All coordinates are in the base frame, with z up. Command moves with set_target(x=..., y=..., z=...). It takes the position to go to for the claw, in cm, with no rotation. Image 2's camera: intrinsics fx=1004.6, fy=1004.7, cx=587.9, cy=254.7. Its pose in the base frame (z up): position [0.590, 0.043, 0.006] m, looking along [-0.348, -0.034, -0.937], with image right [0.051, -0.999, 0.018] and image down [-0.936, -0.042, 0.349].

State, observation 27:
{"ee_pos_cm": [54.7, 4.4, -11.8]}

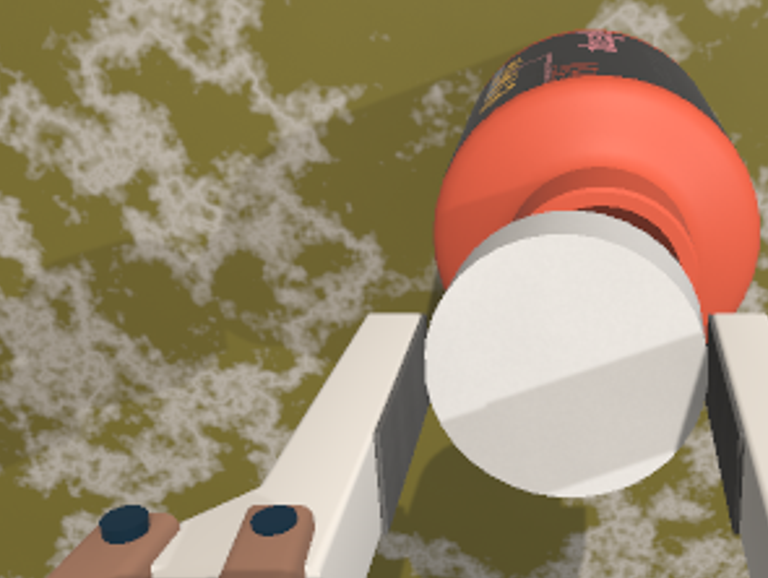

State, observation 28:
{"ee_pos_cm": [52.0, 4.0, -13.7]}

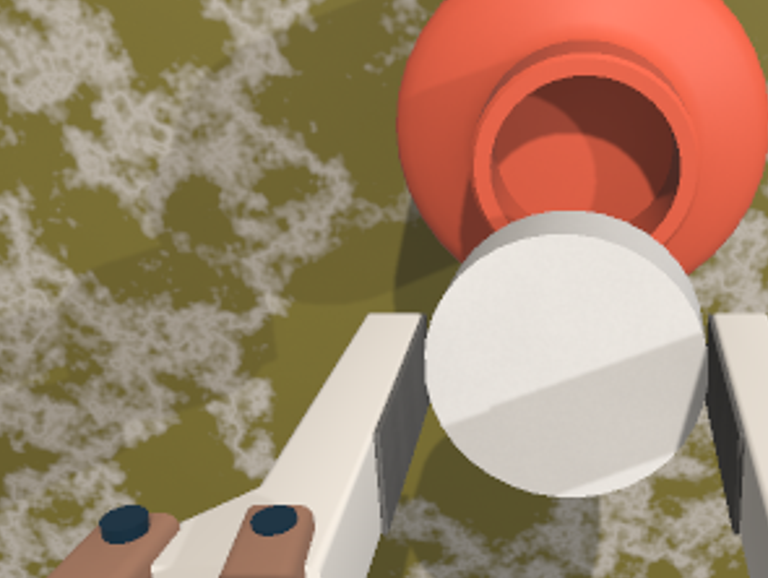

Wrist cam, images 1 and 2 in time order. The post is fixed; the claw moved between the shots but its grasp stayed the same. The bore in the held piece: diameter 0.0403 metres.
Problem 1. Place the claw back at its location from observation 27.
set_target(x=54.7, y=4.4, z=-11.8)
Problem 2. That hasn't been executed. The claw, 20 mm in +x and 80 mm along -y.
set_target(x=54.0, y=-4.0, z=-13.7)
